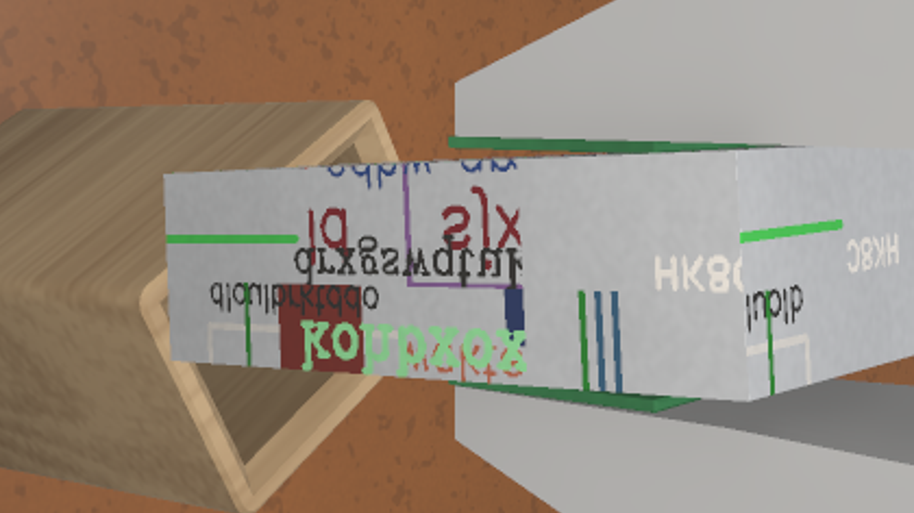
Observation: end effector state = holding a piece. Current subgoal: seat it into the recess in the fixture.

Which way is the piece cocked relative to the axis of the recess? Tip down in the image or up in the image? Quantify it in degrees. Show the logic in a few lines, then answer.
Tip at (278, 255)
50 mm back along its center line: (834, 259)
If it were straight, that would be at (846, 286)
The difference has a component of 25.6 px up in the image
At about 16.25 px/mm, that's 25.6 / 16.25 = 1.6 mm
Its back end leans asin(1.6 / 50) = 2° that way, so its tip points down in the image
Answer: 2 deg down

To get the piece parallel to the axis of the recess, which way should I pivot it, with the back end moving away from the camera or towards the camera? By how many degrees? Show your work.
If it were straight, the piece would be seen about 45° from end-on
It's seen about 43° from end-on
Its back end leans 45 - 43 = 2° towards the camera, so its tip points away from the camera
Answer: 2 deg away

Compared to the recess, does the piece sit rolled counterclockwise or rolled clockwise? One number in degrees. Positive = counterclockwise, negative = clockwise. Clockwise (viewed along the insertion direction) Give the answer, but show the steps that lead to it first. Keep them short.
Across its tip, its midline runs from (275, 167) to (282, 342)
Matched to the recess, that would run from (243, 181) to (313, 326)
So it's rolled about 30° clockwise
Answer: -30

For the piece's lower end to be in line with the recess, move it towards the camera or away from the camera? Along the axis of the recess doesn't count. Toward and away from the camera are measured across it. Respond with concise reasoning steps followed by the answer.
Tip at (278, 255), recess at (314, 298)
Gap along the axis ≈ 0.7 mm
Pushed straight in, it lands at (272, 254)
Its miss has a component of 45.6 px towards the camera
Scale that way ≈ 8.66 px/mm
Offset = 45.6 / 8.66 = 5.3 mm
Answer: away

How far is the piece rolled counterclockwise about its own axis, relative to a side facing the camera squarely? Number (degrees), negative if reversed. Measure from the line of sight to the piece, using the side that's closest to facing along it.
5

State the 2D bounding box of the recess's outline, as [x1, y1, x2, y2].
[181, 142, 428, 468]

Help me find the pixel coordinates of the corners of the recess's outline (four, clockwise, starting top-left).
(181, 307), (367, 142), (428, 291), (258, 468)

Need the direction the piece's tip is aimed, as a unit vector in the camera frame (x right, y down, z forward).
[-0.77, 0.06, 0.64]

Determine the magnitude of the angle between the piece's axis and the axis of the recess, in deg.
3
